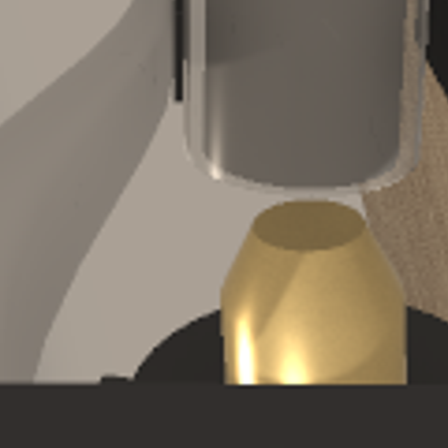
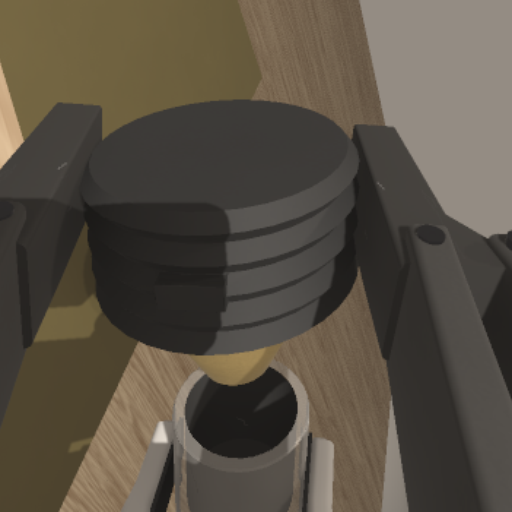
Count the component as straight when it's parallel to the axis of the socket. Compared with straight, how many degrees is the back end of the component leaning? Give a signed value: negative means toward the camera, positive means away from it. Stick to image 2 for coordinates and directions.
+2°

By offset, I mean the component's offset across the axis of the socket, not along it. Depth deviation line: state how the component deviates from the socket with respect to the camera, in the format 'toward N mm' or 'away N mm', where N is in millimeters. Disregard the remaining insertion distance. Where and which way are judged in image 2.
away 2.4 mm

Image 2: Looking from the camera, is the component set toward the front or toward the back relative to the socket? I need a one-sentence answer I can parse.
It is set toward the back.

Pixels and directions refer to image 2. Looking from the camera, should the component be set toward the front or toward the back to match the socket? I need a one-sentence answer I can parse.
It should be set toward the front.

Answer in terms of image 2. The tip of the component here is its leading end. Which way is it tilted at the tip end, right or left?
right

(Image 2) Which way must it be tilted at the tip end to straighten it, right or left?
left

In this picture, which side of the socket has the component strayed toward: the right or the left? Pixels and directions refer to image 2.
It has strayed toward the left.
